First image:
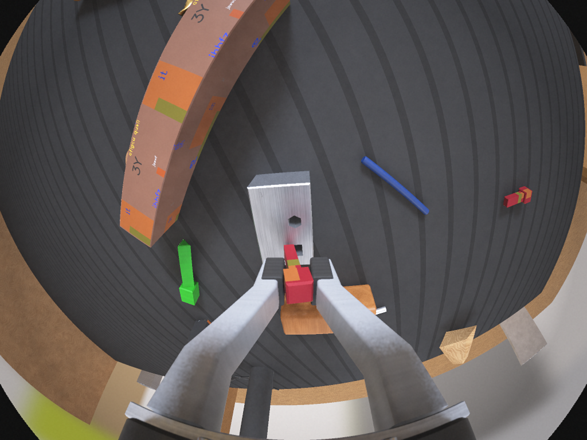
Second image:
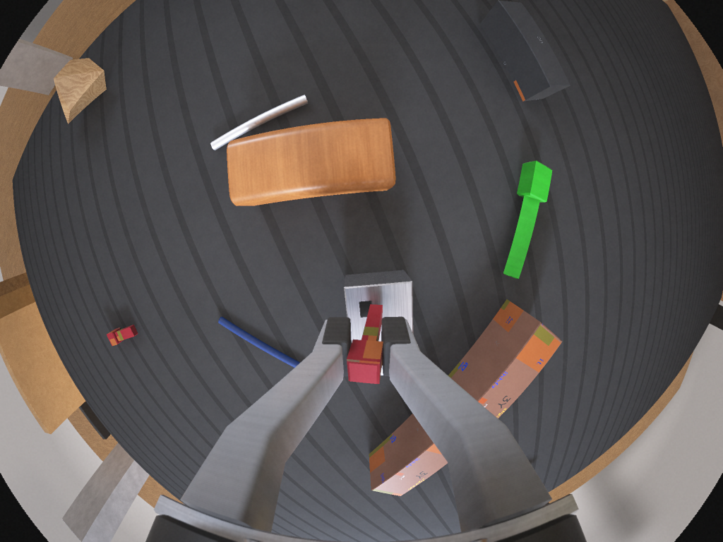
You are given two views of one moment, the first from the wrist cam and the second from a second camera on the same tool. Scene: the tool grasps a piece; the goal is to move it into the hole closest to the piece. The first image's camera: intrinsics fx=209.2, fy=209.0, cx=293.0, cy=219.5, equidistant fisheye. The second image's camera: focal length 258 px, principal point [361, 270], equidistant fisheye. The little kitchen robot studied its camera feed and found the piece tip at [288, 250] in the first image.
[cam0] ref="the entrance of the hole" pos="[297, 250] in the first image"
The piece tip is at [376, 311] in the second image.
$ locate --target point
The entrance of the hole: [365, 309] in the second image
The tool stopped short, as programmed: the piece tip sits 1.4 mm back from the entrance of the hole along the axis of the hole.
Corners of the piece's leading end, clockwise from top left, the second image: [371, 304], [381, 305], [381, 318], [371, 317]
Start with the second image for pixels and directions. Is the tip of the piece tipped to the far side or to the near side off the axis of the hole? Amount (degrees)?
9° to the near side
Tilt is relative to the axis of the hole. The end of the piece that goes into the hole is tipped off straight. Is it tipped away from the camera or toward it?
toward
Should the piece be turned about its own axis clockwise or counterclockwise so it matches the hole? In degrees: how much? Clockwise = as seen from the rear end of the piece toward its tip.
4° counterclockwise
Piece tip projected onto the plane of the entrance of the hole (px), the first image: [288, 249]
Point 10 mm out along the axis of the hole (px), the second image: [366, 316]
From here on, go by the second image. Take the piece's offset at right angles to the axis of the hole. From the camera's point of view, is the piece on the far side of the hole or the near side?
The far side
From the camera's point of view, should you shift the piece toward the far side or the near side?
The near side
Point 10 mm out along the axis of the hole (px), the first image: [296, 260]
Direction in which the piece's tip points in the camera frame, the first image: [-0.13, -0.31, 0.94]
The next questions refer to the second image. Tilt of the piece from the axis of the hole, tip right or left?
Right
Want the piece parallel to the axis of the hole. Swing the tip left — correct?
Yes
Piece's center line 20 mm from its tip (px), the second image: [371, 334]
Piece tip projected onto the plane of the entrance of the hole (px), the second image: [376, 310]
